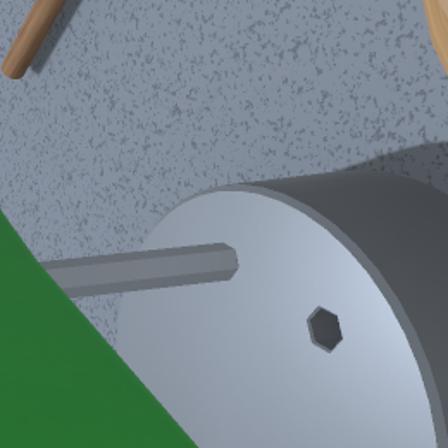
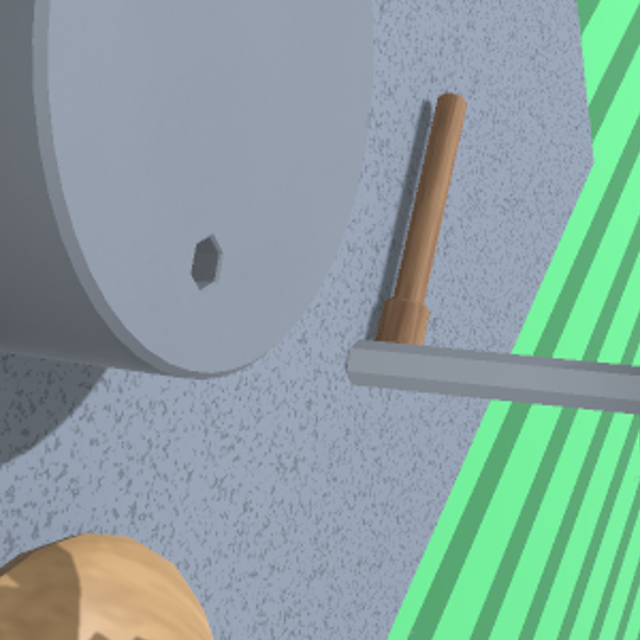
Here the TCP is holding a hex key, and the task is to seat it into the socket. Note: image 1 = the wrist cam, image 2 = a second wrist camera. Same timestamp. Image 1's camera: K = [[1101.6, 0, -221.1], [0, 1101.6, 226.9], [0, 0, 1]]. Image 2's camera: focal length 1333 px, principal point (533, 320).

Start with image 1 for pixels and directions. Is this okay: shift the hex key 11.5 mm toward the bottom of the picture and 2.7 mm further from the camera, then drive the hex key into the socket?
Not yet. Swing the hex key's tail end 3.5° nearer to the camera, pivoting on its tip. Then make that move, and push it straight in.
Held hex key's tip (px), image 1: (228, 261)
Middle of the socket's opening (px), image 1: (324, 329)
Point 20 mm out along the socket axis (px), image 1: (206, 349)
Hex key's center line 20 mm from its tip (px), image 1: (97, 275)
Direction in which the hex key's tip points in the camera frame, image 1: [0.97, -0.09, 0.23]
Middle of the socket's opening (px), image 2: (207, 263)
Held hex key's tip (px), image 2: (352, 361)
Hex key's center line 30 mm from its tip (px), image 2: (611, 387)
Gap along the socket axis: 15.6 mm
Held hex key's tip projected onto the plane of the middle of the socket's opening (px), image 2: (231, 345)
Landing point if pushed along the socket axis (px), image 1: (320, 247)
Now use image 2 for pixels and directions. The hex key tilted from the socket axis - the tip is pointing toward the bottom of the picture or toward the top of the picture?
Down
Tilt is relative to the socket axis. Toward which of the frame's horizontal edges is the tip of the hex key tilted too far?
Toward the bottom edge
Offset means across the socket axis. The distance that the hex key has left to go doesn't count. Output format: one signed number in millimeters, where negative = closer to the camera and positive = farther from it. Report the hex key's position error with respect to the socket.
7.6
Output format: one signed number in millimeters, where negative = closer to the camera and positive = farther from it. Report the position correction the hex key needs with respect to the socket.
-7.6
